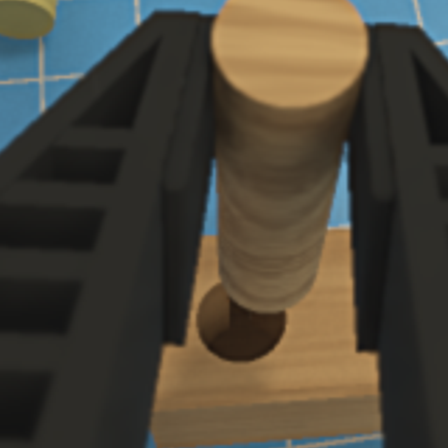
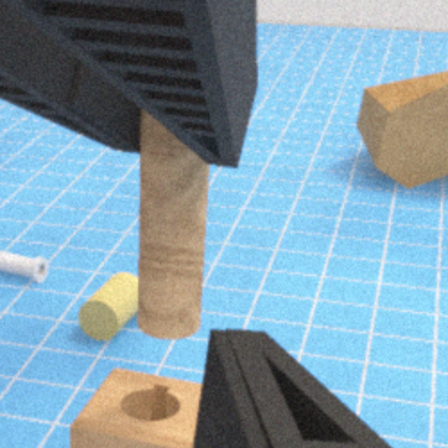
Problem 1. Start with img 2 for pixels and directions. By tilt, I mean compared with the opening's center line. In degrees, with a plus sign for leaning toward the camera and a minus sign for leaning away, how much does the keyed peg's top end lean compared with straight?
+2°

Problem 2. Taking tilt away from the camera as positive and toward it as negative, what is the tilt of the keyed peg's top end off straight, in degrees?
-2°

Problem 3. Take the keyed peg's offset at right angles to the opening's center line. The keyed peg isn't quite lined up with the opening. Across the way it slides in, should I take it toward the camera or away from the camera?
away

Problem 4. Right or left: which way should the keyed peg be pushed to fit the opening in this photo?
It should be pushed to the left.

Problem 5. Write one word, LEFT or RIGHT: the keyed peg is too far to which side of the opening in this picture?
RIGHT

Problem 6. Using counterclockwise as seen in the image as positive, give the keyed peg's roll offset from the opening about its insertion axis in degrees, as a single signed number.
-6
